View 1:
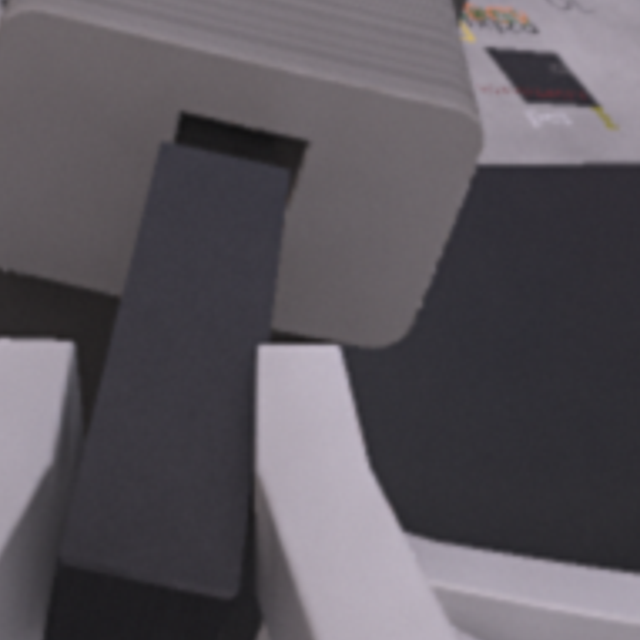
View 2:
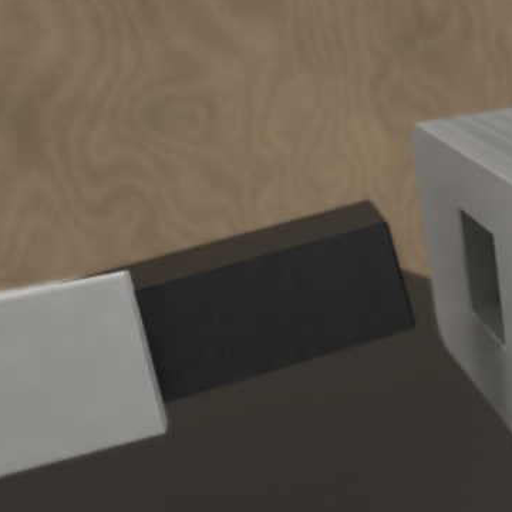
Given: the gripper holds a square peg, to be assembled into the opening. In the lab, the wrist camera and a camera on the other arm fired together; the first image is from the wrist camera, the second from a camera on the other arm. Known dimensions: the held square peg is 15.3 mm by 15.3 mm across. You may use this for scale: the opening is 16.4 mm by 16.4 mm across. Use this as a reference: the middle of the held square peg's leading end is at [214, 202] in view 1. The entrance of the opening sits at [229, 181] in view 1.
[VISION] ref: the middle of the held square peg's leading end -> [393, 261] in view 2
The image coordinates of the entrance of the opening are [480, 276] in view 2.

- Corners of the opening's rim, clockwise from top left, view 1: [180, 113], [308, 142], [275, 245], [151, 217]
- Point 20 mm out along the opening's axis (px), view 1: [223, 275]
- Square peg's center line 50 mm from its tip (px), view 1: [151, 534]
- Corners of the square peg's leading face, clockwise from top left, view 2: [372, 202], [388, 223], [415, 322], [397, 293]
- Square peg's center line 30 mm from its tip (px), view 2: [175, 323]
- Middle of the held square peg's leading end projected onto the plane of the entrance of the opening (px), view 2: [472, 245]
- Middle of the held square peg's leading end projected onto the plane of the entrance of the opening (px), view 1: [217, 150]

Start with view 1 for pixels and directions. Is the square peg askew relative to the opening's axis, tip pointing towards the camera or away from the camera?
Towards

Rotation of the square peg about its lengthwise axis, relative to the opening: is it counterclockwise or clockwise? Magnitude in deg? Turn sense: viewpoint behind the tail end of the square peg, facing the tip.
Counterclockwise, 3°

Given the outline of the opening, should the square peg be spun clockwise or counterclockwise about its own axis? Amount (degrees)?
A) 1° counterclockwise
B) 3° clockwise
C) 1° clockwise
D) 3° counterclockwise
B

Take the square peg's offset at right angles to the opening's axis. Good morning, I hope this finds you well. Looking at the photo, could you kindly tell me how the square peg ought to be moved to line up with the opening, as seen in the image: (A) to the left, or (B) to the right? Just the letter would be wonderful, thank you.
B

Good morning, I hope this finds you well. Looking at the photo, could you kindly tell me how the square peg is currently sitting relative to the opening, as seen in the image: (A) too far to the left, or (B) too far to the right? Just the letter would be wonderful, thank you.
A

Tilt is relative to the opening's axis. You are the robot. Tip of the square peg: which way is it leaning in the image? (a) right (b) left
a

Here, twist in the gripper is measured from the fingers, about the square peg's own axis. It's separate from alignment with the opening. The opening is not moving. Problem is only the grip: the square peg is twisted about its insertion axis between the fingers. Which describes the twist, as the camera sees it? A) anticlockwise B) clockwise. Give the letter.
B

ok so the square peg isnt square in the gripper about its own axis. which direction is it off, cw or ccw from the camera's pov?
cw

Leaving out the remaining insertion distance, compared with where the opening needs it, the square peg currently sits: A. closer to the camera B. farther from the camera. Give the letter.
A

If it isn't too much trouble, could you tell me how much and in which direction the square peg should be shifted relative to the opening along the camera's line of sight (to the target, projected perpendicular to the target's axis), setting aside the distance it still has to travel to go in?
4 mm away from the camera

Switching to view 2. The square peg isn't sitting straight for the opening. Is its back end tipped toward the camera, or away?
Away

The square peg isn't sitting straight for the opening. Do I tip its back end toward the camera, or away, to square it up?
Toward
